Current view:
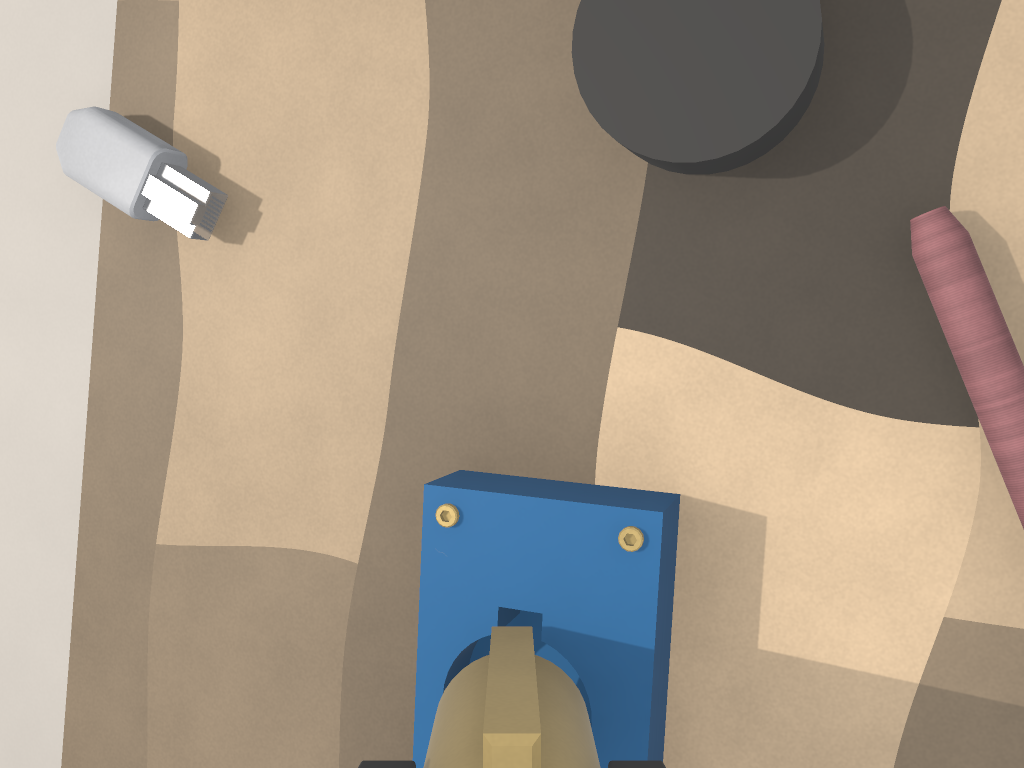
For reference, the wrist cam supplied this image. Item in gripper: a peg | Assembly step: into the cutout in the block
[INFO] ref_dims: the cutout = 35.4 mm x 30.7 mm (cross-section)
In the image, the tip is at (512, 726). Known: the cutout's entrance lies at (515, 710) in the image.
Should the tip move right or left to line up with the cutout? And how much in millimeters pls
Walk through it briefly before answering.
Tip at (512, 726), cutout at (515, 710)
Gap along the axis ≈ 4.6 mm
Pushed straight in, it lands at (519, 717)
Its miss has a component of 4.5 px right
Scale that way ≈ 4.92 px/mm
Offset = 4.5 / 4.92 = 0.9 mm
=> Left, 0.9 mm
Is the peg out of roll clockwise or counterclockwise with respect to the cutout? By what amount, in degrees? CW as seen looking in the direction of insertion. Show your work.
Across its tip, its midline runs from (441, 726) to (582, 726)
Matched to the cutout, that would run from (442, 722) to (581, 731)
So it's rolled about 4° counterclockwise
=> Counterclockwise, 4°
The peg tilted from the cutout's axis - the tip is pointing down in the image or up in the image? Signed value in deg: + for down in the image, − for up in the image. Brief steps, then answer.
Tip at (512, 726)
10 mm back along its center line: (512, 746)
If it were straight, that would be at (493, 748)
The difference has a component of 3.9 px up in the image
At about 5.39 px/mm, that's 3.9 / 5.39 = 0.7 mm
Its rear end leans asin(0.7 / 10) = 4° that way, so its tip points down in the image
=> +4
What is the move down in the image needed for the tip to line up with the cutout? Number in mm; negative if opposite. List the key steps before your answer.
Tip at (512, 726), cutout at (515, 710)
Gap along the axis ≈ 4.6 mm
Pushed straight in, it lands at (519, 717)
Its miss has a component of 6.2 px down in the image
Scale that way ≈ 5.0 px/mm
Offset = 6.2 / 5.0 = 1.2 mm
=> -1.2
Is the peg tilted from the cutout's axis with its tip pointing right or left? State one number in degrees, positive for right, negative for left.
-19
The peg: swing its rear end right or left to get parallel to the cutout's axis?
Left
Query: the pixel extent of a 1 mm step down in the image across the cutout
5.0
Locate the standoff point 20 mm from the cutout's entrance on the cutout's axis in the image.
(478, 753)
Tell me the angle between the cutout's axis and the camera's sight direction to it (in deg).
29°
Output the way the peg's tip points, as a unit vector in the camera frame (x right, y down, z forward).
[0.00, 0.00, 1.00]
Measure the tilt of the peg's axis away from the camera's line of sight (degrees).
19°
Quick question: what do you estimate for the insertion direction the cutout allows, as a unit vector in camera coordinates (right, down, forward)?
[0.33, -0.07, 0.94]
